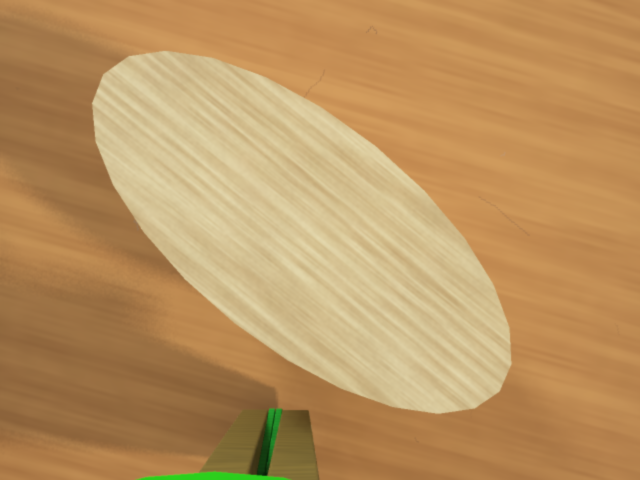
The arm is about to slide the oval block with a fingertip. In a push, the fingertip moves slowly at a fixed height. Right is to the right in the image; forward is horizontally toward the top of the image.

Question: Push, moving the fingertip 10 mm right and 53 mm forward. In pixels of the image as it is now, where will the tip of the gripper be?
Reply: (319, 217)

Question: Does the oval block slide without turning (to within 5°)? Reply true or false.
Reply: false
